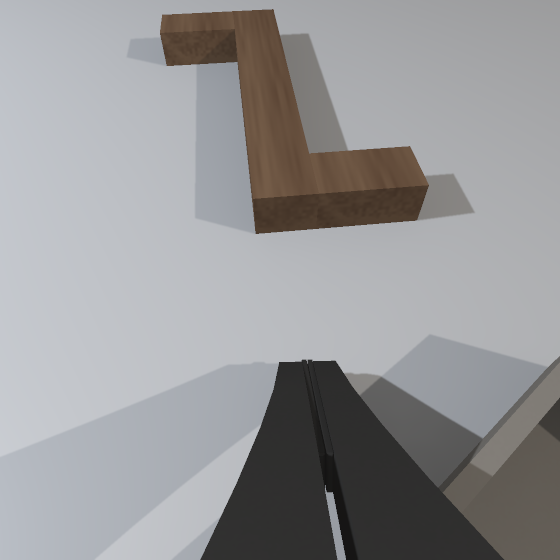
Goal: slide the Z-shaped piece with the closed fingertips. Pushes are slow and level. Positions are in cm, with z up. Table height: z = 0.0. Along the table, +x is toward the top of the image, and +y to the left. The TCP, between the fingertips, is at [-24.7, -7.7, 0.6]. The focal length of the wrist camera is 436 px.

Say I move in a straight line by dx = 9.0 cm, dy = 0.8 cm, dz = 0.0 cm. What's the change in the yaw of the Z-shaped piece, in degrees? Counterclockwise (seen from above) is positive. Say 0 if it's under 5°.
0

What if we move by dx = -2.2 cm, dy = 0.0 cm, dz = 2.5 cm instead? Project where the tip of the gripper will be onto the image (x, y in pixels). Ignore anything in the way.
[318, 428]

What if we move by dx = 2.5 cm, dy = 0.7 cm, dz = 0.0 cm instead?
[277, 291]
